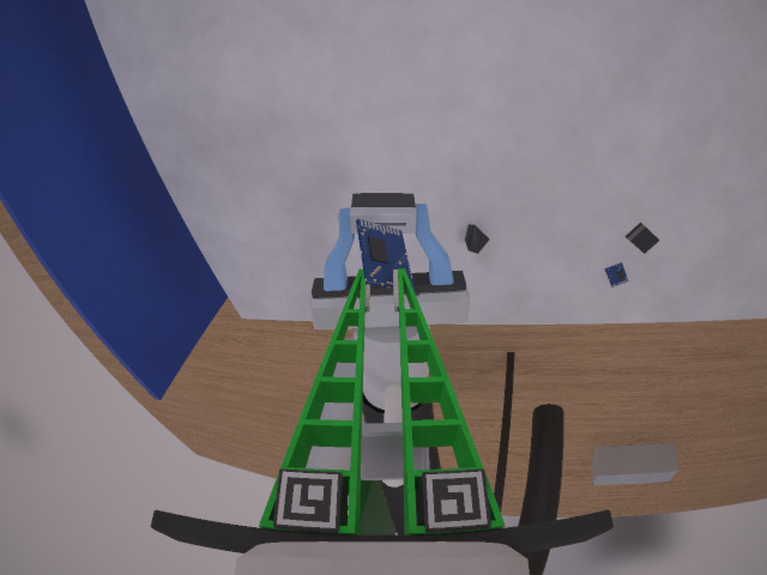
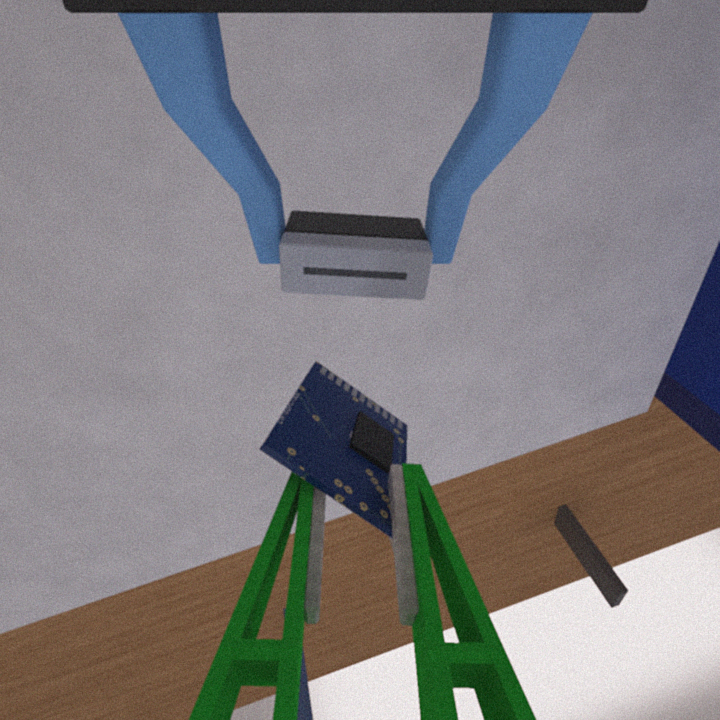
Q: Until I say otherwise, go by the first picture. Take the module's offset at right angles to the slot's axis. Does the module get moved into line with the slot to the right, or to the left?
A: right
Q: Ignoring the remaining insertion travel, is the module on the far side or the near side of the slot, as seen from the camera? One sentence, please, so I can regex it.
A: It is on the near side.
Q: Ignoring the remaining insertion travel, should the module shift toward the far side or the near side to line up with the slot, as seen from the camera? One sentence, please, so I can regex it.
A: It should shift toward the far side.
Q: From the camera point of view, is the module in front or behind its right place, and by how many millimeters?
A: In front, 16.6 mm
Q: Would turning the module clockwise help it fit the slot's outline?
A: No.
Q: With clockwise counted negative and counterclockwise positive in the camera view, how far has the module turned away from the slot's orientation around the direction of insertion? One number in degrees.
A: -30°
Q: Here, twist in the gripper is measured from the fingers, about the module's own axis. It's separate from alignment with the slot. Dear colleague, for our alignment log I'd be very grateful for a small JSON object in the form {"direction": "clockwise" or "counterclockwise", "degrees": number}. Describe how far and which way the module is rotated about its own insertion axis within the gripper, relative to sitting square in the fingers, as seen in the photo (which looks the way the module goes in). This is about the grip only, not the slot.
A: {"direction": "clockwise", "degrees": 32}
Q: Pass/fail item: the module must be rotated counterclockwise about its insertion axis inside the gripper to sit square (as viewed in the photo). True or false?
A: True
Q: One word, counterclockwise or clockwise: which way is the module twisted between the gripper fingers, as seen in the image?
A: clockwise
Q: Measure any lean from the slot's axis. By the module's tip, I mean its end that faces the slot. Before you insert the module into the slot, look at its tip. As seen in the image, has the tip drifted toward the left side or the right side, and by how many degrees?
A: The left side, 9 degrees
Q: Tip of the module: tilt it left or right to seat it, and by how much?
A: Right by 9°
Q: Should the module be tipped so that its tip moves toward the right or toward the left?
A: Its tip should move toward the right.
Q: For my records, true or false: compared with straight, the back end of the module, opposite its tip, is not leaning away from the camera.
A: False
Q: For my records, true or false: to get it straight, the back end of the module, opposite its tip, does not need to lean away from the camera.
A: True
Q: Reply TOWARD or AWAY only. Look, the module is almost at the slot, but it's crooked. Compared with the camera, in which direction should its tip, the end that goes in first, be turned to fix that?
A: AWAY
